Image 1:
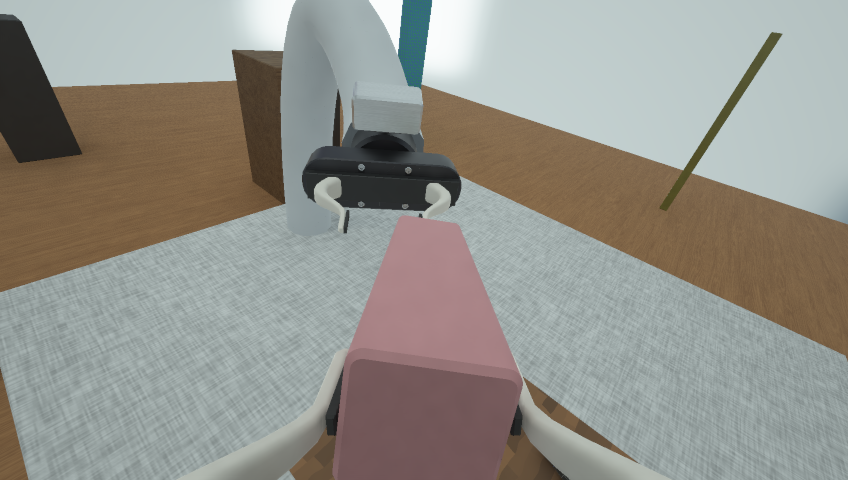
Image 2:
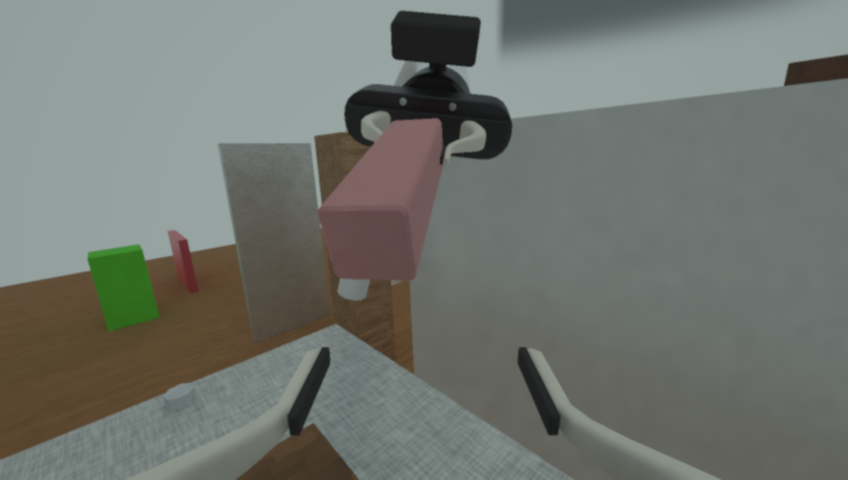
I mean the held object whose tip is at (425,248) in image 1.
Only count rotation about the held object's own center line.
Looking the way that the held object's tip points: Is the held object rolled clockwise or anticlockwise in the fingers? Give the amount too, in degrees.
9° clockwise

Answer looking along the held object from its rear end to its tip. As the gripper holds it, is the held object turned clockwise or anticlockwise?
clockwise

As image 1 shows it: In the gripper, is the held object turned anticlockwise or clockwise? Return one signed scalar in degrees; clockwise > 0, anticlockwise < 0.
9

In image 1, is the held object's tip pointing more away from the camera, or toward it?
away

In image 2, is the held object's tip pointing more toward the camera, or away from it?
toward

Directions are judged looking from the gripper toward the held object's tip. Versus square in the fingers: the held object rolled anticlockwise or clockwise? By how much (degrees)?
9° clockwise
